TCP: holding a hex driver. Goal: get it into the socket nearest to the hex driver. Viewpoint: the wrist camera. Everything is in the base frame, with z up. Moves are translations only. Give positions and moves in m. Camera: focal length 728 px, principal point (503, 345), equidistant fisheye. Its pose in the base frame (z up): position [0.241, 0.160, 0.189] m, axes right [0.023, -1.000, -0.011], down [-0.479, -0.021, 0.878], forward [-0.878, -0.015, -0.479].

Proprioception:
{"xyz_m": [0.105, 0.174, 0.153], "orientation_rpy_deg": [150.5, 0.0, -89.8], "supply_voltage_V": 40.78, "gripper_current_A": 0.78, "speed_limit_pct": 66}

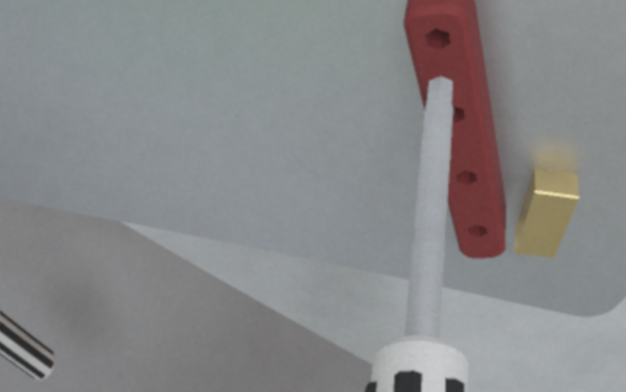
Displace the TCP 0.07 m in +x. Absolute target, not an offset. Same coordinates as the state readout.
[0.175, 0.174, 0.153]

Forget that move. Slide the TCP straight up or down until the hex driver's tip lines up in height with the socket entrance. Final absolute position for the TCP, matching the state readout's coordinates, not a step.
[0.105, 0.174, 0.142]
